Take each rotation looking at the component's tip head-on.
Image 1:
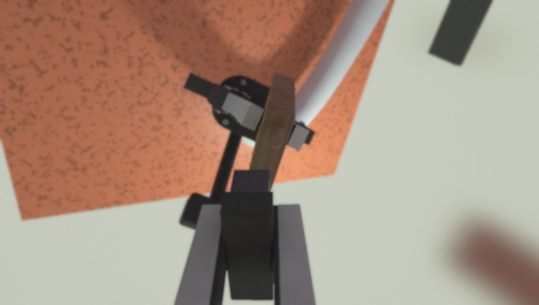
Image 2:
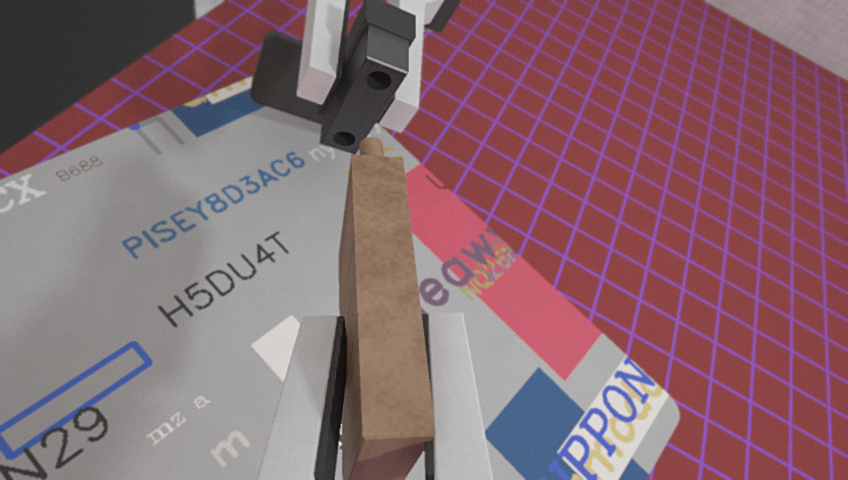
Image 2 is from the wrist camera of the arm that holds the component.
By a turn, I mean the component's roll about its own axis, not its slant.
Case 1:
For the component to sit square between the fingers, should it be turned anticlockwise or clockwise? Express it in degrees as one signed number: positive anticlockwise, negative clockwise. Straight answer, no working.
-11
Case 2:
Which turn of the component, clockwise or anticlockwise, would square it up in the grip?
Clockwise
